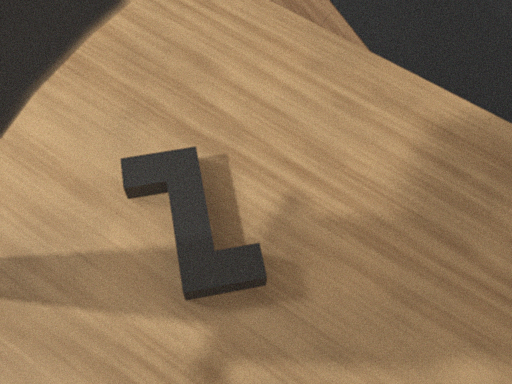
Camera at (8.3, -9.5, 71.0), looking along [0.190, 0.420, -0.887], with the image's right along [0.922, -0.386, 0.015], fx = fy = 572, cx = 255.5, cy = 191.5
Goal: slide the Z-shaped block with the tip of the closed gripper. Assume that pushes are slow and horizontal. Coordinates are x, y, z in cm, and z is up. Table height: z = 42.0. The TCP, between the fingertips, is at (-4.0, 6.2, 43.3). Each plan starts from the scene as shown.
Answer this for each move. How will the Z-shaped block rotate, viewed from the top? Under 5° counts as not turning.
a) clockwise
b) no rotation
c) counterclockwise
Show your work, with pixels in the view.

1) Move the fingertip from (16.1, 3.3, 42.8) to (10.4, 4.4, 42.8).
Center of mass: (191, 220)
Path: (288, 189) to (184, 207)
Looking along the push, its line passes 0.8 cm right of the center of mass.
Pushing on the right turns it counterclockwise.
Answer: c

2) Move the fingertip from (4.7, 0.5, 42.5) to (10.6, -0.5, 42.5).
Center of mass: (191, 220)
Path: (104, 313) to (221, 287)
Looking along the push, its line passes 4.1 cm right of the center of mass.
Pushing on the right turns it counterclockwise.
Answer: c

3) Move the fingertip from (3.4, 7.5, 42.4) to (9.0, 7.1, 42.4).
Center of mass: (191, 220)
Path: (46, 206) to (146, 178)
Looking along the push, its line passes 3.4 cm left of the center of mass.
Pushing on the left turns it clockwise.
Answer: a

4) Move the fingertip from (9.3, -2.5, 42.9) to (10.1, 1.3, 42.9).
Center of mass: (191, 220)
Path: (211, 331) to (198, 257)
Looking along the push, its line passes 0.1 cm right of the center of mass.
That leaves almost no lever to turn it.
Answer: b

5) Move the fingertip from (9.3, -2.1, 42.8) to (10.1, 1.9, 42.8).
Center of mass: (191, 220)
Path: (208, 323) to (195, 248)
The line of the push goes through the center of mass.
That leaves almost no lever to turn it.
Answer: b

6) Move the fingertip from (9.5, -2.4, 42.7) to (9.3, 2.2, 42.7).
Center of mass: (191, 220)
Path: (214, 329) to (178, 249)
Looking along the push, its line passes 1.3 cm left of the center of mass.
Pushing on the left turns it clockwise.
Answer: a
